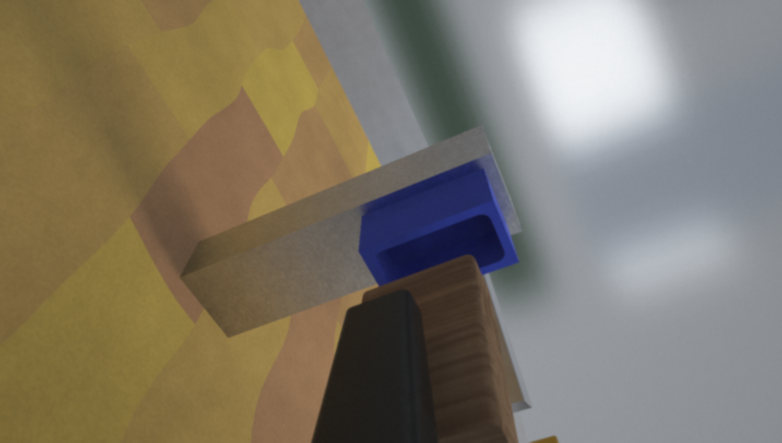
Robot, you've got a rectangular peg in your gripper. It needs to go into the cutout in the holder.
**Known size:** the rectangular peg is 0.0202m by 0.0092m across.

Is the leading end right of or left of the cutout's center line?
left
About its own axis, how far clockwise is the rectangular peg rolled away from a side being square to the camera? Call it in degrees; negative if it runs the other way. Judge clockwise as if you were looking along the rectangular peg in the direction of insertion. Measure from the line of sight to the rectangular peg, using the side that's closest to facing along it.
-23
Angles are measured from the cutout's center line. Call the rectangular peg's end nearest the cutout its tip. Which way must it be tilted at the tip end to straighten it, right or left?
left
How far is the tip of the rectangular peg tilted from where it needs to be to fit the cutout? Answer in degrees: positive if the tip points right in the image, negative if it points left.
+2°
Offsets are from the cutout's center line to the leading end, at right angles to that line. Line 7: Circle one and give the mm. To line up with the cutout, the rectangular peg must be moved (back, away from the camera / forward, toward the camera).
Forward, toward the camera, 4 mm
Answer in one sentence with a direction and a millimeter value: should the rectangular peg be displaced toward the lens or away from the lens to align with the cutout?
It should be displaced 4 mm toward the lens.
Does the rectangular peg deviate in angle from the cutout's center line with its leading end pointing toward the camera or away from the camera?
away
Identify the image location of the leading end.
(425, 295)
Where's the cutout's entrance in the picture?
(439, 256)
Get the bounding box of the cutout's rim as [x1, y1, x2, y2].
[370, 211, 507, 298]
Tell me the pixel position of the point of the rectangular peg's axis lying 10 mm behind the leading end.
(425, 329)
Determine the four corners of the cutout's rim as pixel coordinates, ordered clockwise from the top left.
(370, 255), (487, 211), (507, 258), (395, 298)
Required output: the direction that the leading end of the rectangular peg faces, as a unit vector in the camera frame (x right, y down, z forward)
[0.06, -0.39, 0.92]
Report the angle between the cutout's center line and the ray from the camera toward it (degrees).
35°
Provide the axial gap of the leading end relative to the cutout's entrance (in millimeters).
5 mm
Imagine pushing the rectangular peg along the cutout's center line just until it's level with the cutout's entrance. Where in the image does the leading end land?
(424, 276)
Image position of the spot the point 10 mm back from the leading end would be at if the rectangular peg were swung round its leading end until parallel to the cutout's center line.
(429, 336)
